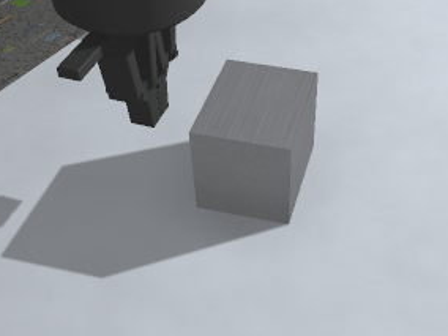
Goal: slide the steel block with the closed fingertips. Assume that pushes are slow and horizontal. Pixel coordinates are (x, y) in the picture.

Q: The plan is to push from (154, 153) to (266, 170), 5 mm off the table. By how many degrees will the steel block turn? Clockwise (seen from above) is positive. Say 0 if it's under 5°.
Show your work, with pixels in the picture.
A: In the picture, it goes mostly right.
The center of mass is at (257, 140). Projected to the push's height, it's at (257, 169).
The push's line passes through the center of mass.
Pushing right, through the center of mass, slides it with almost no turn.
Answer: 0
